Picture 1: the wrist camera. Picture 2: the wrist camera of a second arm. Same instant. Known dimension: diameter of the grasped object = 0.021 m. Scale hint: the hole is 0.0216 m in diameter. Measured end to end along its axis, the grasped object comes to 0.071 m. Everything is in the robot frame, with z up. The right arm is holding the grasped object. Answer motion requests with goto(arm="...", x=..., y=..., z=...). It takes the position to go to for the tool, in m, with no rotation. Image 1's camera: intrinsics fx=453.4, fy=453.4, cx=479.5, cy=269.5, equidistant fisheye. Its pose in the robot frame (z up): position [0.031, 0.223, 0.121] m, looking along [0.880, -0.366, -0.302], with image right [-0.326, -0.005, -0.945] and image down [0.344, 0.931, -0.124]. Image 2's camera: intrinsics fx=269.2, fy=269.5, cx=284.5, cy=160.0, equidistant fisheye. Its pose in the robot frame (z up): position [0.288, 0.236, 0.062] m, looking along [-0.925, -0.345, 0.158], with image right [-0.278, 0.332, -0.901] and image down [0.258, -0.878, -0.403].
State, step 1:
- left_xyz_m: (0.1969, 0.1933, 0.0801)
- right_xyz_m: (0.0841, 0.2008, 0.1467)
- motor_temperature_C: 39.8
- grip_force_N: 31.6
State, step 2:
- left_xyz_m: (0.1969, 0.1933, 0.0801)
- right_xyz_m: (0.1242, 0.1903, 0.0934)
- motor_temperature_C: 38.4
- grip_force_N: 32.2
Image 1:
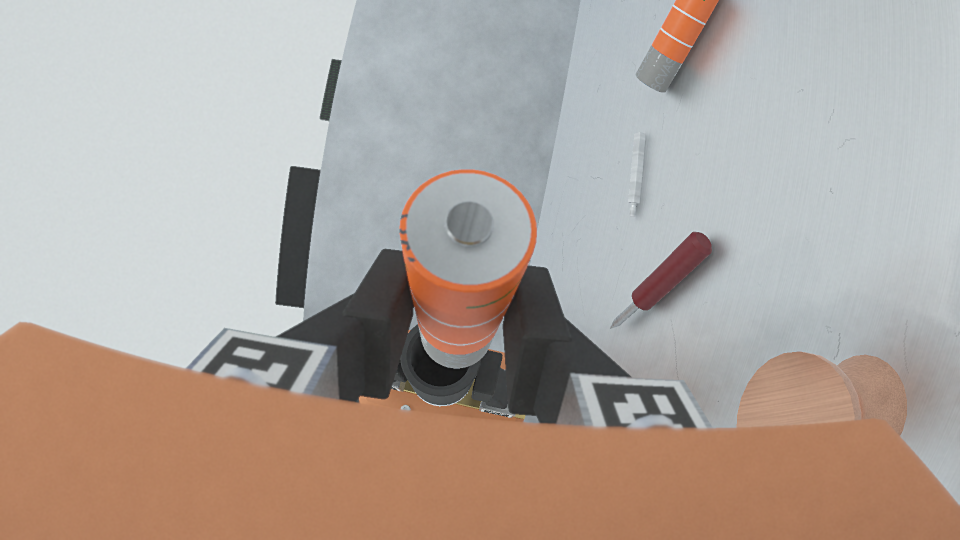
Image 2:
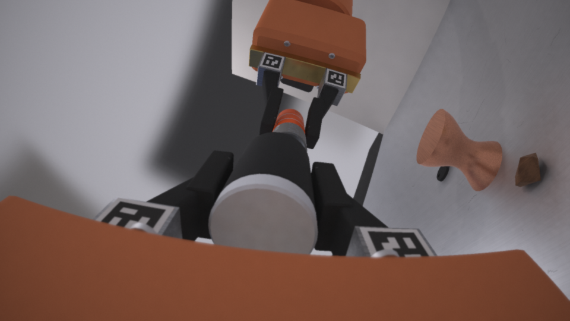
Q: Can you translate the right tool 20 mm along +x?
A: goto(arm="right", x=0.1442, y=0.1903, z=0.0934)
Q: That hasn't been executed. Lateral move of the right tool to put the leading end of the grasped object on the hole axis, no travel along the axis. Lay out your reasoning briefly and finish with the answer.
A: Now at (0.1242, 0.1903, 0.0934)
Move by (0.0012, 0.0017, 0.0047)
x: 0.1242 + 0.0012 = 0.1254
y: 0.1903 + 0.0017 = 0.1920
z: 0.0934 + 0.0047 = 0.0981
So: goto(arm="right", x=0.1254, y=0.1920, z=0.0981)
